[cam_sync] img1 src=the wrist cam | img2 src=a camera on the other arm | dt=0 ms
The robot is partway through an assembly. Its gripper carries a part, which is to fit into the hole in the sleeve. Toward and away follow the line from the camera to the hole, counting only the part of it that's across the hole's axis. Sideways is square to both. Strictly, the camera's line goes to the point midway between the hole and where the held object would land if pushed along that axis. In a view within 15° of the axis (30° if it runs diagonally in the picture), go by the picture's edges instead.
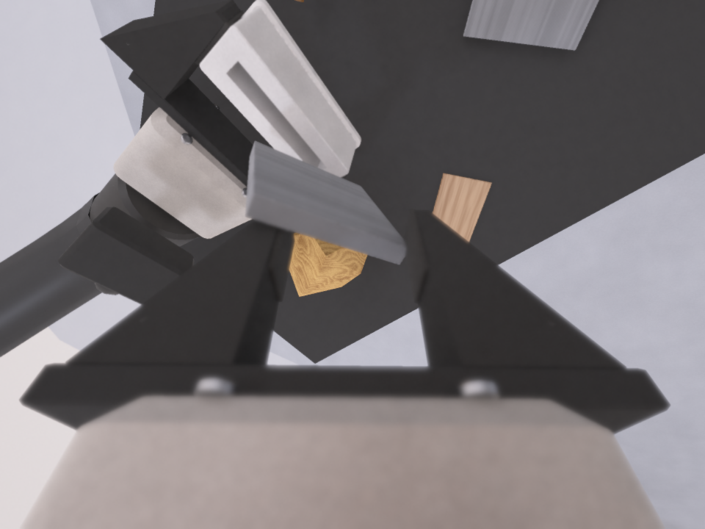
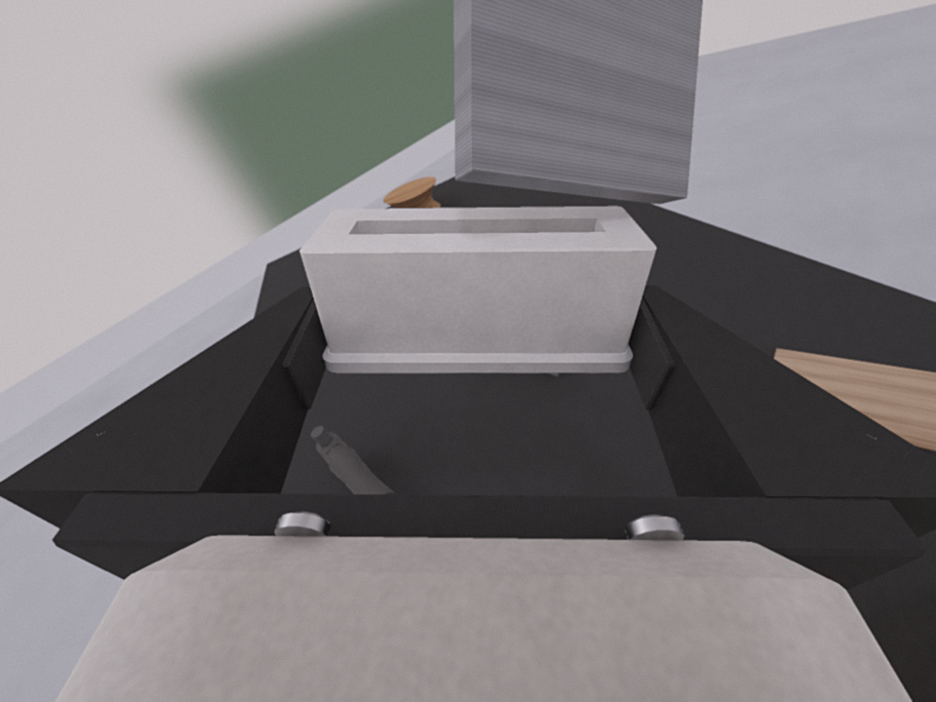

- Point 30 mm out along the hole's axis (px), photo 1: (251, 174)
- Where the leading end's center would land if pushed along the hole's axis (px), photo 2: (576, 225)
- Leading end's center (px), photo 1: (309, 172)
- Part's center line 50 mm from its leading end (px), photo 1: (336, 232)
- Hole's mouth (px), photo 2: (476, 226)
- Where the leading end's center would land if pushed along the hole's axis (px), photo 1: (313, 163)
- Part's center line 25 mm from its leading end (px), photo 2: (588, 25)
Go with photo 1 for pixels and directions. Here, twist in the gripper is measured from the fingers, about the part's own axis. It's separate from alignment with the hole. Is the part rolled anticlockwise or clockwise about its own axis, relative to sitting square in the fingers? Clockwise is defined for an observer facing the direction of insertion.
Clockwise
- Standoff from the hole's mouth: 6.1 mm
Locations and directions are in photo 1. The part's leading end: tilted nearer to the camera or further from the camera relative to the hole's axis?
Further
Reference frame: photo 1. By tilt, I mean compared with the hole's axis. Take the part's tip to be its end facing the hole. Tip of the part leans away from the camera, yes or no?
Yes
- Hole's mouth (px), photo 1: (281, 125)
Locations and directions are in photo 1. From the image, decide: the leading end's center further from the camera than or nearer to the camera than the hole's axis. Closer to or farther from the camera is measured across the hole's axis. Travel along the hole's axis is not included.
Further
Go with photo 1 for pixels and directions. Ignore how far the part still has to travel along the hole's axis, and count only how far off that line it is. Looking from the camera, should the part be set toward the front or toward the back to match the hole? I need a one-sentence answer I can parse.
It should be set toward the front.
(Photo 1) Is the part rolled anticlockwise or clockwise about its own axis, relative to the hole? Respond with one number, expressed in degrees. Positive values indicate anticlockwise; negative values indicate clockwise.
26
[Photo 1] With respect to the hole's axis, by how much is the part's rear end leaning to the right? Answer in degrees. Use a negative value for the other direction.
11
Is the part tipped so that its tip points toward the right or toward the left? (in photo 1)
Its tip points toward the left.
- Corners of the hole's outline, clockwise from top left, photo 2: (357, 220), (596, 218), (606, 232), (348, 234)
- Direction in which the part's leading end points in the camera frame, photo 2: [0.00, 0.99, 0.15]
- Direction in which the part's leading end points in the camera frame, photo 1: [-0.25, -0.55, 0.79]
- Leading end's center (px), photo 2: (582, 190)
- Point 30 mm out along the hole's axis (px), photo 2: (475, 5)
